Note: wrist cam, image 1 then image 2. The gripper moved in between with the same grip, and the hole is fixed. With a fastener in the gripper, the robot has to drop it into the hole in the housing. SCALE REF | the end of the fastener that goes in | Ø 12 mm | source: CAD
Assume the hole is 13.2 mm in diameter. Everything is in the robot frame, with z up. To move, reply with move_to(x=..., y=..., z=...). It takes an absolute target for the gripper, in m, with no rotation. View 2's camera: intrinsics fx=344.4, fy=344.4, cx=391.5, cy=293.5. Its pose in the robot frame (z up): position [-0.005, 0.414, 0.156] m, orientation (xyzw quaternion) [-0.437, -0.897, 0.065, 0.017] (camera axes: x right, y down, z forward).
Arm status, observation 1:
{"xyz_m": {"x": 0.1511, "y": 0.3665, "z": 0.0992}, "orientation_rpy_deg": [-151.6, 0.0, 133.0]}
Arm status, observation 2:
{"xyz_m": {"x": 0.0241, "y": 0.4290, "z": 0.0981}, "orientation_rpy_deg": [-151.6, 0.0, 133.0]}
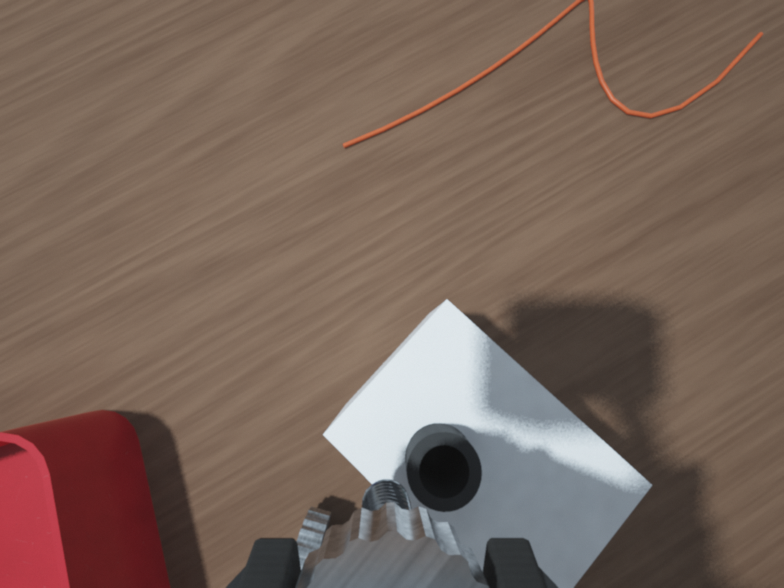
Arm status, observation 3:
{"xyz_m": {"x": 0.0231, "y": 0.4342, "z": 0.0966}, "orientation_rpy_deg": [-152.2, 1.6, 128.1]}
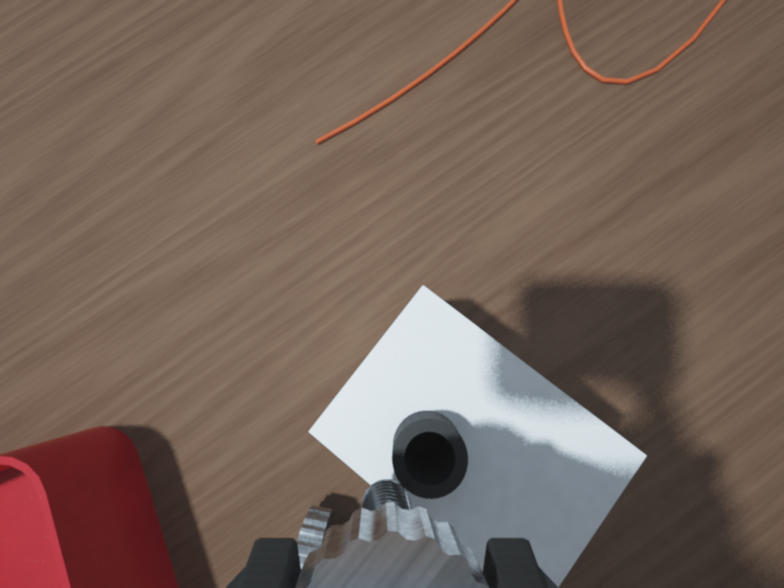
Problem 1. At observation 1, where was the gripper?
{"x": 0.1511, "y": 0.3665, "z": 0.0992}

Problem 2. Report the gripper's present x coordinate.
0.0231
